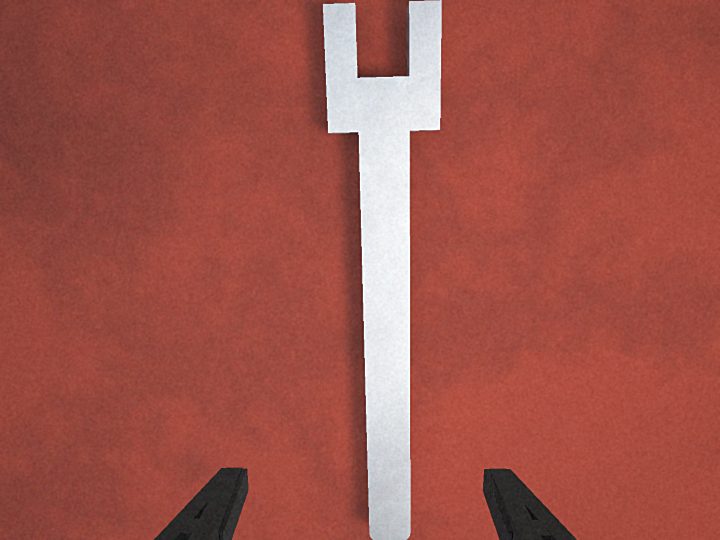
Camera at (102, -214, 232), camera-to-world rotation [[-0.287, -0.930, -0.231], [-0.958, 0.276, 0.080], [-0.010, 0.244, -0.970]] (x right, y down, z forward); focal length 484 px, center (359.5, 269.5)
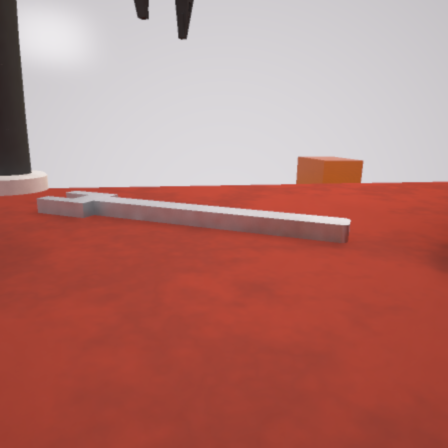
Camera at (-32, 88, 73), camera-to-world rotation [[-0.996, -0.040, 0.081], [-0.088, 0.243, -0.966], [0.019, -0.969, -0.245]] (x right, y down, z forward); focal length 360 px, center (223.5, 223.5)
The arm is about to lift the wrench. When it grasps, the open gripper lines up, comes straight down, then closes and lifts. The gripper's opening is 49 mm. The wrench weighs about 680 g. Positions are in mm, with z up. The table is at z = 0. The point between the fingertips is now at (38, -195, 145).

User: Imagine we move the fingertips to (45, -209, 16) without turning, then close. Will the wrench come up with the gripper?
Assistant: No.

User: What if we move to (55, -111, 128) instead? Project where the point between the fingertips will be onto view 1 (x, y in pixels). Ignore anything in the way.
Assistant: (23, 458)

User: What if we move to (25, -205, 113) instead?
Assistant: (415, 431)

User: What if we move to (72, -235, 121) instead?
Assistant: (490, 247)

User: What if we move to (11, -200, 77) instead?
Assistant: (400, 413)

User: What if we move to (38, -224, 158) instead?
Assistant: (520, 489)

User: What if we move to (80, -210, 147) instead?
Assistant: (382, 275)
